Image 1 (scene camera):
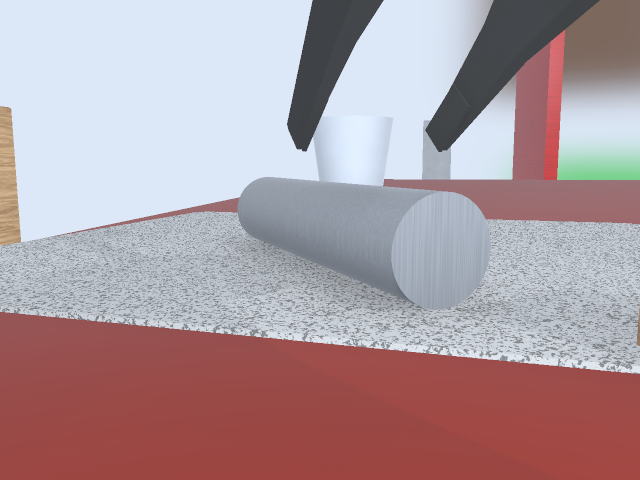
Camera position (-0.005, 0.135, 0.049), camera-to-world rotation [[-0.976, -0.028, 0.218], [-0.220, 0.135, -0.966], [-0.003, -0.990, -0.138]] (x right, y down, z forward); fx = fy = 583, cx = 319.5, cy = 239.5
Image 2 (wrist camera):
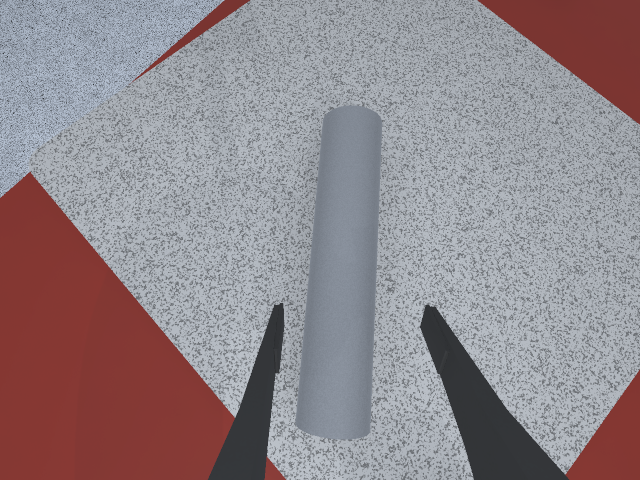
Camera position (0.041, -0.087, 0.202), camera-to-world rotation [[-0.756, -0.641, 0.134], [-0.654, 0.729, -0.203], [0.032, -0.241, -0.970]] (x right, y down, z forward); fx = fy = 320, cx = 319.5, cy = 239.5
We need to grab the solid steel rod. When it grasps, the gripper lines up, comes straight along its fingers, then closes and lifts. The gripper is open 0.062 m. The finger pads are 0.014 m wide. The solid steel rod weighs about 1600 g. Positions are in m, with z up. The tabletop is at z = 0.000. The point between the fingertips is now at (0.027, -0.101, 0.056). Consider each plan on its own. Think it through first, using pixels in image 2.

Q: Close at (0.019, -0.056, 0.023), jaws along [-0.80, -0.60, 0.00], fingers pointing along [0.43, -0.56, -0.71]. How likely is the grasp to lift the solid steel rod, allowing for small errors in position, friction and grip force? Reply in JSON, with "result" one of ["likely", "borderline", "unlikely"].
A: Open fingertips: (241, 391) and (361, 398)
Their height above the table: 0.023 m
Way in: a finger hits the solid steel rod at (364, 435).
Answer: {"result": "unlikely"}

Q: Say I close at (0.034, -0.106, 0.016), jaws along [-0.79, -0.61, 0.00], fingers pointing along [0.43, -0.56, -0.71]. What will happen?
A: Open fingertips: (286, 297) and (394, 304)
Their height above the table: 0.016 m
Way in: clear.
The fingers overlap it by 0.039 m from their tips.
Width at the pads: 0.038 m
Once gripped, the pads press on it head-on.
Weight: about 1600 g
Center of mass: (343, 257)
That's more twist than the pads can resist.
Answer: It swings in the fingers, since they grip too far from its center of mass.
